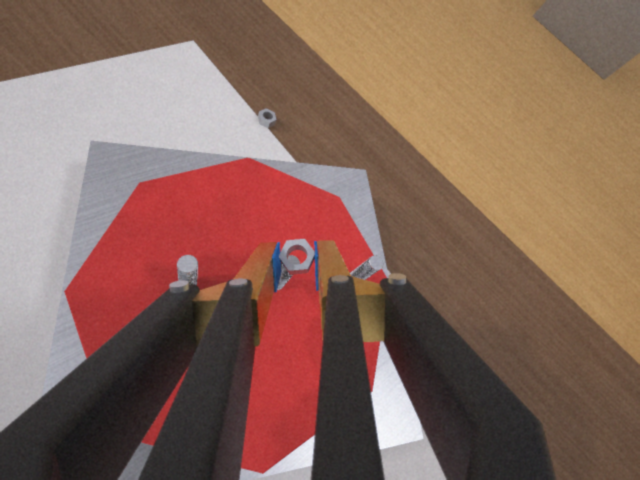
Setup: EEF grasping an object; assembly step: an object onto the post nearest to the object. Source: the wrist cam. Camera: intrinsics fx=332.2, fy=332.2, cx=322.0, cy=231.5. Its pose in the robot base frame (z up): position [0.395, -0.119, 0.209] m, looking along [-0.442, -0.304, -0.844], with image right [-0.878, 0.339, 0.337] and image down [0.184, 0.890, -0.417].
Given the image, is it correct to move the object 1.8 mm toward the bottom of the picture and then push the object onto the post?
No. That move goes the wrong way. Tilt the object's top 18° right and 4° toward the top of the picture, pivoting on its lower end. Shift the object 1.8 mm toward the top of the picture. Then guide it straight on.

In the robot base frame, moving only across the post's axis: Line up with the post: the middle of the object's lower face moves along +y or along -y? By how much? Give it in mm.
-y, 1.7 mm

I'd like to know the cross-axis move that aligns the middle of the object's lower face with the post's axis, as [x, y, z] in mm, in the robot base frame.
[-0.6, -1.7, 0.0]

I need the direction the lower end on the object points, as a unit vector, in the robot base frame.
[-0.32, 0.04, -0.95]
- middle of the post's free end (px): (292, 263)
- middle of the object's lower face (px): (297, 259)
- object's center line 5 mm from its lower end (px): (297, 255)
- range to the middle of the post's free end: 15.0 cm
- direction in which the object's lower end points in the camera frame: [-0.02, 0.37, 0.93]
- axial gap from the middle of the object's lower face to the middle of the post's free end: 9.5 mm
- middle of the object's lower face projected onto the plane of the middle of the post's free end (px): (291, 266)
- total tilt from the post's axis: 19°
